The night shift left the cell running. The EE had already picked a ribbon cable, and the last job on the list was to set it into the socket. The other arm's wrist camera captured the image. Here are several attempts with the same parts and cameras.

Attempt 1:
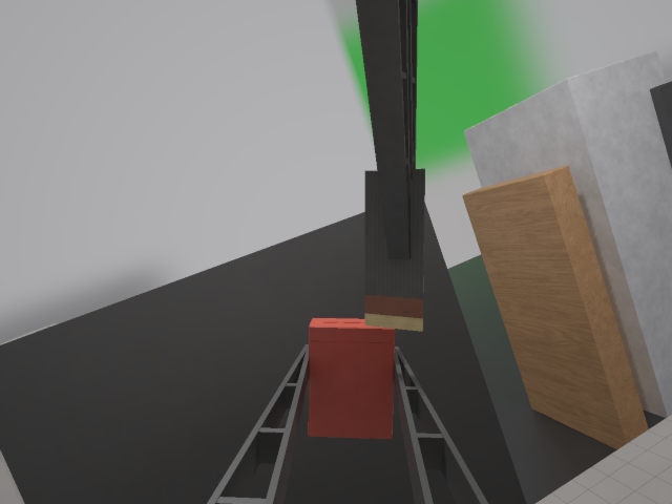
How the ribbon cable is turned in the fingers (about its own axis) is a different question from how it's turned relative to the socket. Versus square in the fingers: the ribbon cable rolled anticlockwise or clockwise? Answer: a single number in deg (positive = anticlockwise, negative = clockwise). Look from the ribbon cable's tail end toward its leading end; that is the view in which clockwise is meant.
0

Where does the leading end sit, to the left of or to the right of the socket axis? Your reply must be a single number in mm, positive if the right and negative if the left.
13.5

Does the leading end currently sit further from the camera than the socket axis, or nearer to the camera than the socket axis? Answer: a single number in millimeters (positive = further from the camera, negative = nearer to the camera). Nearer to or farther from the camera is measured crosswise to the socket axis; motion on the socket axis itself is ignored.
-11.1

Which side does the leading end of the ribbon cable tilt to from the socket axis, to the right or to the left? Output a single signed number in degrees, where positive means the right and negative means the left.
1
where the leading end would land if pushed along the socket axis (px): (393, 333)
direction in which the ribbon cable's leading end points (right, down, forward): [0.01, 0.99, 0.12]
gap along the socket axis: 1.7 mm

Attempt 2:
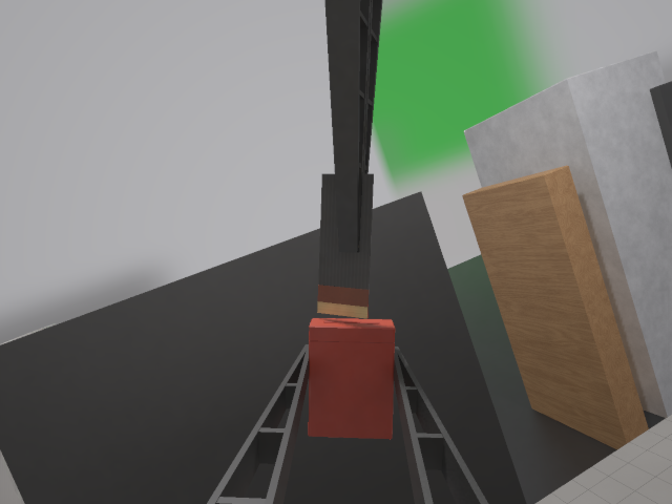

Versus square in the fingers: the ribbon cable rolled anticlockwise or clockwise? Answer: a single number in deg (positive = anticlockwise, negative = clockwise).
0

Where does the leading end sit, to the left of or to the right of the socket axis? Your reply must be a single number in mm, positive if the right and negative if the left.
-3.4

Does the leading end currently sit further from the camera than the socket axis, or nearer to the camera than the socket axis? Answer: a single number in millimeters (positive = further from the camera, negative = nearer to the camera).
2.4

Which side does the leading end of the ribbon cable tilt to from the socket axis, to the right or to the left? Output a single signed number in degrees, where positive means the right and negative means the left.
-1
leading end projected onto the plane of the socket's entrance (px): (342, 320)
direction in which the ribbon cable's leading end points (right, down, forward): [-0.04, 0.99, 0.09]
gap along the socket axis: 1.8 mm

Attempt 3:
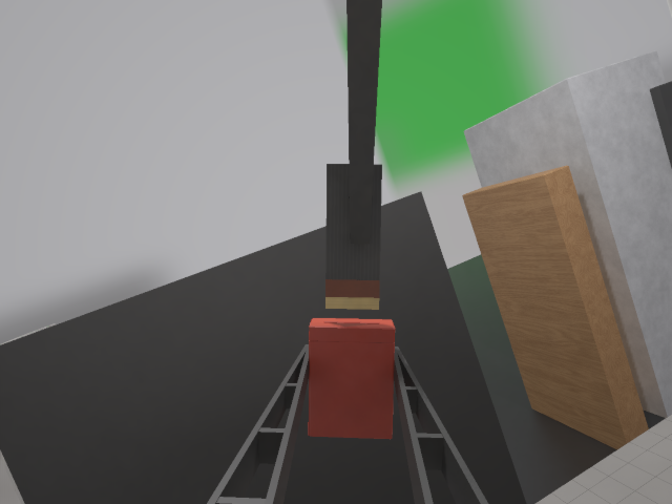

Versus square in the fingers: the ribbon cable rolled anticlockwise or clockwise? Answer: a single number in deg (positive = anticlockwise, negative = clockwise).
0

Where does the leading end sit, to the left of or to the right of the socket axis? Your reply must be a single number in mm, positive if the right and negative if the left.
0.0

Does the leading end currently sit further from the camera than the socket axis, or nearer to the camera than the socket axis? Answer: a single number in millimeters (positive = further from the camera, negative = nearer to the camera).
0.0

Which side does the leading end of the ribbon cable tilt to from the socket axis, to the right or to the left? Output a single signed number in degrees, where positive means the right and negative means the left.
0
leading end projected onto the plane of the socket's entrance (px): (351, 322)
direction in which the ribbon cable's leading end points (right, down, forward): [-0.01, 1.00, 0.09]
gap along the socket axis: 4.8 mm

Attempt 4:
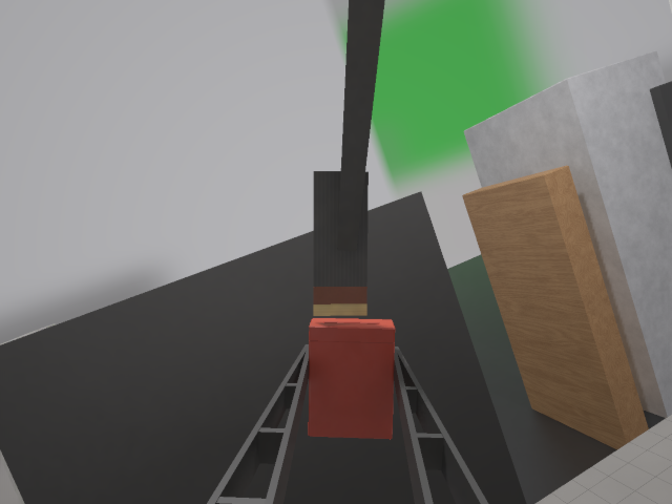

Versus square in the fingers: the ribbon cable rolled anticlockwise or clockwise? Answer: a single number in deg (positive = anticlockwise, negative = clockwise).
6

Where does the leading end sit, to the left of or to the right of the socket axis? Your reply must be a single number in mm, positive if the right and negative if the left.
-4.0

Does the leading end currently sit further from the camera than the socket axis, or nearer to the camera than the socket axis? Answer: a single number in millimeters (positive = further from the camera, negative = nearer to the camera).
0.1

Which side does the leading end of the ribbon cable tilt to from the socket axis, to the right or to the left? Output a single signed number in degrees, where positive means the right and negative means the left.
0
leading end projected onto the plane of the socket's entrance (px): (340, 322)
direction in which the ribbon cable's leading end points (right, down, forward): [0.00, 1.00, 0.09]
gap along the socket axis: 2.4 mm
